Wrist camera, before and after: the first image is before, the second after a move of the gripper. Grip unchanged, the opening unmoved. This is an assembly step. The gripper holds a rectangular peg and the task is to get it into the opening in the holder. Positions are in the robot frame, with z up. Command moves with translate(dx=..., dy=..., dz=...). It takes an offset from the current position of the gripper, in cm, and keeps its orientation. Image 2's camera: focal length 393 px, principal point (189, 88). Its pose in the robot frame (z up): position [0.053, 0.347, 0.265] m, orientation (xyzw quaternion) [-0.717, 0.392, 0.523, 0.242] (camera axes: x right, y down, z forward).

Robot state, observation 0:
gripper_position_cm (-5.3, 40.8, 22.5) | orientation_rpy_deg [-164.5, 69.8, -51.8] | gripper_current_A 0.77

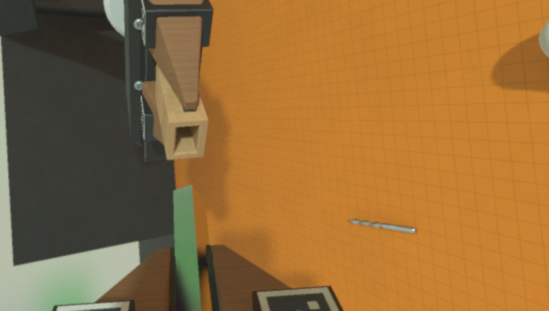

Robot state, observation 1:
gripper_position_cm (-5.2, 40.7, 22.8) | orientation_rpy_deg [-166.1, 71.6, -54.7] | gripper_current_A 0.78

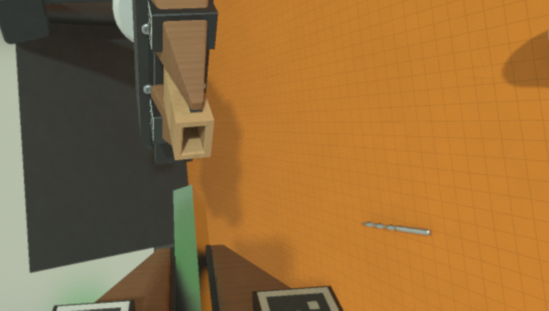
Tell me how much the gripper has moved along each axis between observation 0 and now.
(0.1, -0.1, 0.3)
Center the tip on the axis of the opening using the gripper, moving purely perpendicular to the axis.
translate(dx=0.8, dy=-0.1, dz=-0.4)
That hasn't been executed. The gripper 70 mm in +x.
translate(dx=7.0, dy=0.0, dz=0.0)
